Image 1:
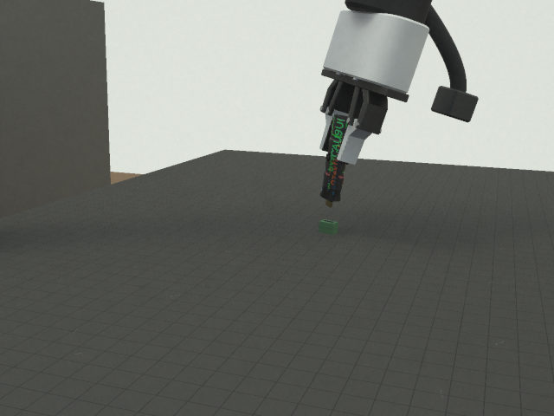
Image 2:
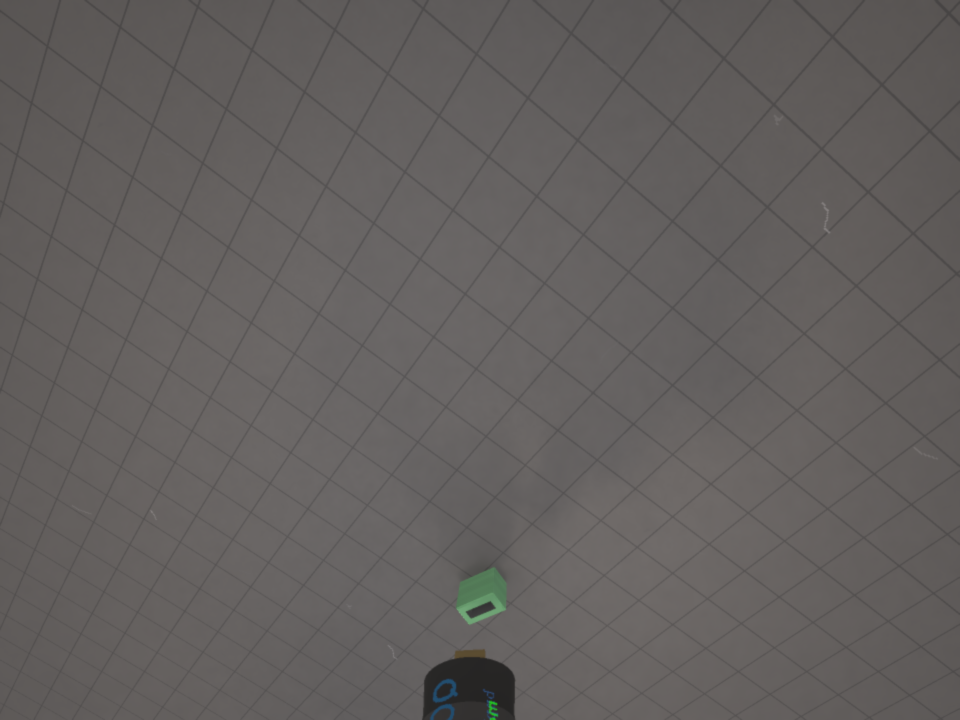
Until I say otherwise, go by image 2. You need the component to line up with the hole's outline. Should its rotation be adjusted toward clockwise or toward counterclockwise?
It should be adjusted toward counterclockwise.

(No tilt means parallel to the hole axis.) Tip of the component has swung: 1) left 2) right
1

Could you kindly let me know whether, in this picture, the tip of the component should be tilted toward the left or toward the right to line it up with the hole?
The tip should be tilted toward the right.

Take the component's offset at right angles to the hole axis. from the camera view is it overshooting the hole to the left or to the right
to the left

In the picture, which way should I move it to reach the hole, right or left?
right

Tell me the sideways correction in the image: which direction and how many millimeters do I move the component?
Right, 1.8 mm

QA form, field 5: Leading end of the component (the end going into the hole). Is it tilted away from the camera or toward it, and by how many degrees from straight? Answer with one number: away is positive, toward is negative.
6°
